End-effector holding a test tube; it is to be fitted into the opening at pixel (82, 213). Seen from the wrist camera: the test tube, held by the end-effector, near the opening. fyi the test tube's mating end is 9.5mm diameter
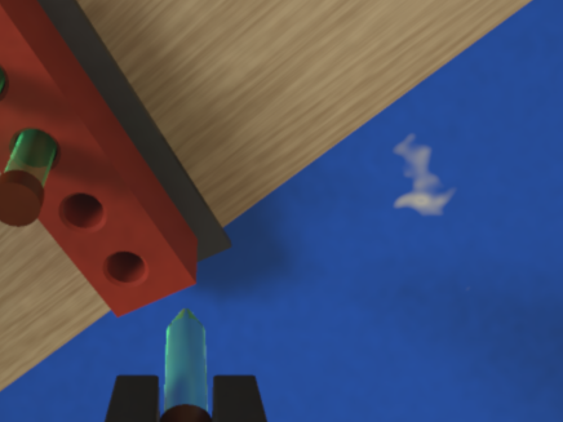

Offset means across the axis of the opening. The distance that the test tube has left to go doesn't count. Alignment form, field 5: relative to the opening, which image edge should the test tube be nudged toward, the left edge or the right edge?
Left edge
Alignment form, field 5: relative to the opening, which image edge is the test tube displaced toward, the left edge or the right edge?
Right edge
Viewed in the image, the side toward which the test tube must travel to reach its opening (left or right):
Left
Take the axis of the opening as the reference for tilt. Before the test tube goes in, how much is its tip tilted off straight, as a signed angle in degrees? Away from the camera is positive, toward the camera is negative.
+3°
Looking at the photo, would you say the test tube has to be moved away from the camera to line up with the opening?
No
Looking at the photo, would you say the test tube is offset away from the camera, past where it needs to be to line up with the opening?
Yes
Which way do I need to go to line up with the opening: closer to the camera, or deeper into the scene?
Closer to the camera.
